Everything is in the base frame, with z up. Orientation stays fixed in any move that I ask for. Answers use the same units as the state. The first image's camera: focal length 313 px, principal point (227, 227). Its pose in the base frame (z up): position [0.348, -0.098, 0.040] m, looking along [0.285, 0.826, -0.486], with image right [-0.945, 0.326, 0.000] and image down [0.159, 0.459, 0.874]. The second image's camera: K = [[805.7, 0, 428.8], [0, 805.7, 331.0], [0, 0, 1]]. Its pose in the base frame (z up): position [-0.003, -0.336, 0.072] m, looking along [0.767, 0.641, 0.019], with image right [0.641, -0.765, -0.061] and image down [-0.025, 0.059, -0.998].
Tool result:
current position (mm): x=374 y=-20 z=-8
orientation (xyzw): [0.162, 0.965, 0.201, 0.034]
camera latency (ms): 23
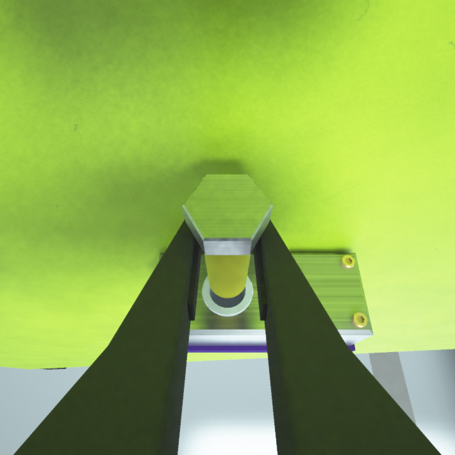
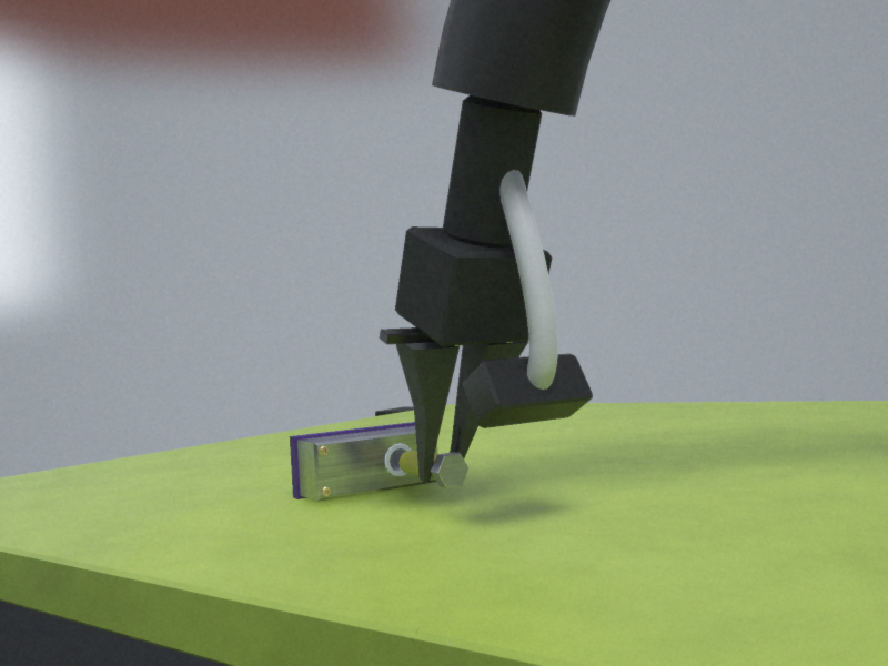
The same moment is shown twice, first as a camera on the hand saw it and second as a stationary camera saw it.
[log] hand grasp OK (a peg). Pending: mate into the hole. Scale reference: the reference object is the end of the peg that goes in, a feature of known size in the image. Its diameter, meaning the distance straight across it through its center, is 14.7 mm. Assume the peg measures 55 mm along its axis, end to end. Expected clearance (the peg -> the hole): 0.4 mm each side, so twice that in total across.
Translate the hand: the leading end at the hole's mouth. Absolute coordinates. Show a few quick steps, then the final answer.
Now at x=374 y=-20 z=-8
Move by x=4 y=10 z=0
x: 374 + 4 = 378
y: -20 + 10 = -10
z: -8 + 0 = -8
=> x=378 y=-10 z=-8

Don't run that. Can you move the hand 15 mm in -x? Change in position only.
x=-15 y=0 z=0
